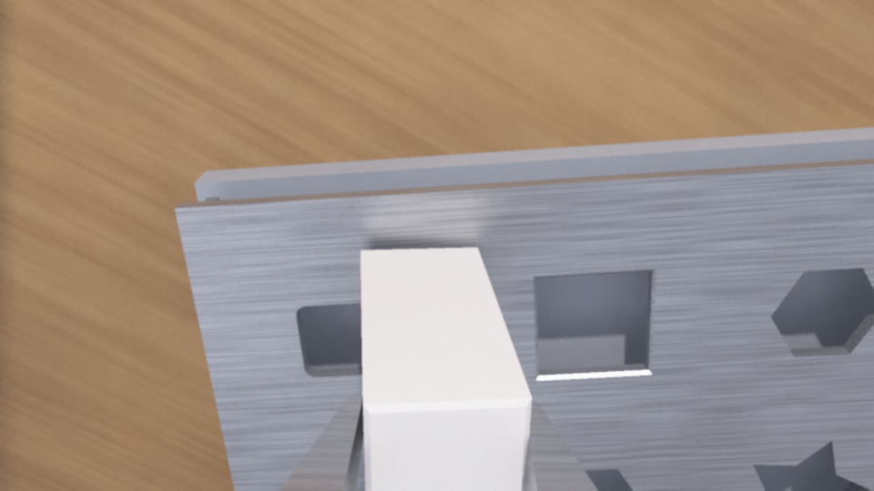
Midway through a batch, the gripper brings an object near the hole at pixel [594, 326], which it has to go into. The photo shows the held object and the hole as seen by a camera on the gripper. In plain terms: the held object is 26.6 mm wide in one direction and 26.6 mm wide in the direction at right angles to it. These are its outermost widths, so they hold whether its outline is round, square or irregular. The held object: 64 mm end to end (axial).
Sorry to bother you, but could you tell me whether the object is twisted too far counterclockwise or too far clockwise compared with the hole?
Clockwise
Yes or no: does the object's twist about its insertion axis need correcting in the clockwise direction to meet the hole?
No
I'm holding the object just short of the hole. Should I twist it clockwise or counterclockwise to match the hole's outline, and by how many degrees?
Counterclockwise, 4.8 degrees.
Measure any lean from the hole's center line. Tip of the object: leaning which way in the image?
Left
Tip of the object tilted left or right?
Left
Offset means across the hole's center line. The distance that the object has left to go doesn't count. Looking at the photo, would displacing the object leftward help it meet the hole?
No
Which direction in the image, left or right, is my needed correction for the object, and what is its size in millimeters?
Right, 40.2 mm
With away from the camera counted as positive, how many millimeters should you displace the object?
14.9 mm
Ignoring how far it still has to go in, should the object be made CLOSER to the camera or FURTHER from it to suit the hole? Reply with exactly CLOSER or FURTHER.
FURTHER
